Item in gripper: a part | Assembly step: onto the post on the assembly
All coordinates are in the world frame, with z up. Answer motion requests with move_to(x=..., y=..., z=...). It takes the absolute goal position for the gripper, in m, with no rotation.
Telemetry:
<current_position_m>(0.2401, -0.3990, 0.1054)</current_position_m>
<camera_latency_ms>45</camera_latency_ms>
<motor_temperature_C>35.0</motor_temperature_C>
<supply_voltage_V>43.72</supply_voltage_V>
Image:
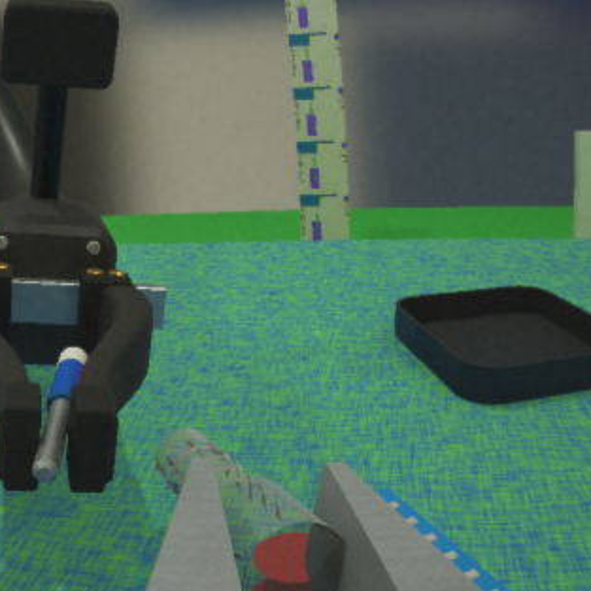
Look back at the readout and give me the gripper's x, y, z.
(0.2401, -0.3990, 0.1054)

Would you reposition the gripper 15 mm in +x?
move_to(x=0.2551, y=-0.3990, z=0.1054)
